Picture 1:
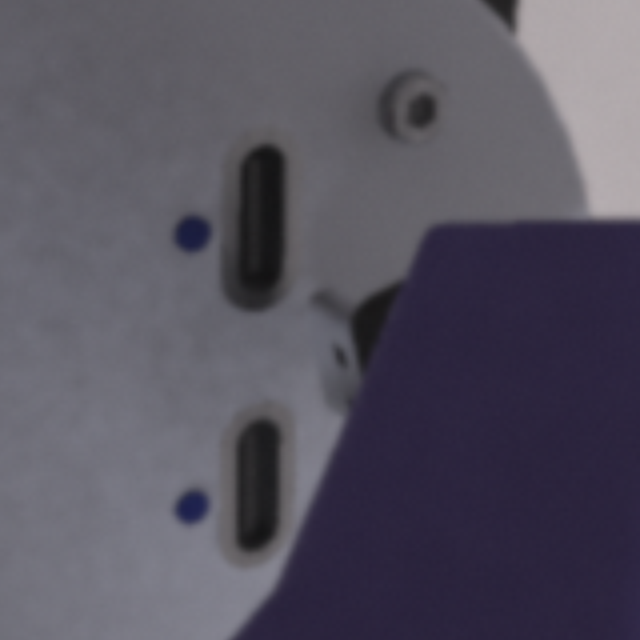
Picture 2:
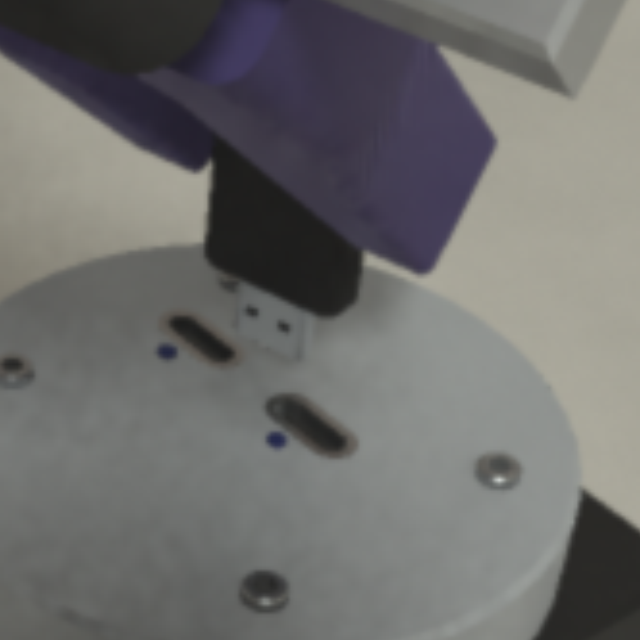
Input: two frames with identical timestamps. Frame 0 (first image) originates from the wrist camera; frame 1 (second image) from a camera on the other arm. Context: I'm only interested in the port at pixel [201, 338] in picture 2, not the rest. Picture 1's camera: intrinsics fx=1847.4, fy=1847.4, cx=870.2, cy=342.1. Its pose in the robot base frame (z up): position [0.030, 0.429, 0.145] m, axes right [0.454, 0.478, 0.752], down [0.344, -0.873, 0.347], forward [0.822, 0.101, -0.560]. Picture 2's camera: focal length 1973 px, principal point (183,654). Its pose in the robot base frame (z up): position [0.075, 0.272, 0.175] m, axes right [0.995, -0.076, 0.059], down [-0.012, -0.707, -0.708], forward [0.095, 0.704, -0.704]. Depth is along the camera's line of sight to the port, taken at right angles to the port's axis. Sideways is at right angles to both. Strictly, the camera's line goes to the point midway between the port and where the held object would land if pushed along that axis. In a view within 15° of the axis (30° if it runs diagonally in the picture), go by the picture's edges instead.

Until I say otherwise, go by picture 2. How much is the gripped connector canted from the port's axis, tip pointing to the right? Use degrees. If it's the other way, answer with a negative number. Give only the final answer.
-0.6
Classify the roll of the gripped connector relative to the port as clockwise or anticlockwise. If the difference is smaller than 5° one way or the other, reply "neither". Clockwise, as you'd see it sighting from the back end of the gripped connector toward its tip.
anticlockwise
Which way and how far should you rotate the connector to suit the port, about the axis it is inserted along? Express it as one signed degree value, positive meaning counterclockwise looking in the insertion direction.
-16.1°
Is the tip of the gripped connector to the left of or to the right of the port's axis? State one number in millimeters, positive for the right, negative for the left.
+7
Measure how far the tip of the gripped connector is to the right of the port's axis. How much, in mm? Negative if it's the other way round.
+7
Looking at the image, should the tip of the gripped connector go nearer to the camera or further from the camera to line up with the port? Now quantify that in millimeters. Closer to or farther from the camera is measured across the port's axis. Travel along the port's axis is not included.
further, 4 mm
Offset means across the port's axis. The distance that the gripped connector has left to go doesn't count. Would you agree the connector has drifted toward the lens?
Yes
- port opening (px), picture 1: (262,220)
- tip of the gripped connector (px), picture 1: (331,350)
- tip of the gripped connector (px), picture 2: (271,341)
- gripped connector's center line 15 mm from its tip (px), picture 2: (288,206)
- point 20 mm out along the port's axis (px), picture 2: (215,156)
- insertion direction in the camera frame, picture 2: [-0.06, 0.71, 0.70]
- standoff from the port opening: 3 mm
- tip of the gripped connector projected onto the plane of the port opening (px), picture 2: (268,366)
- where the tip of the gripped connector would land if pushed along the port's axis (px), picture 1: (300,331)
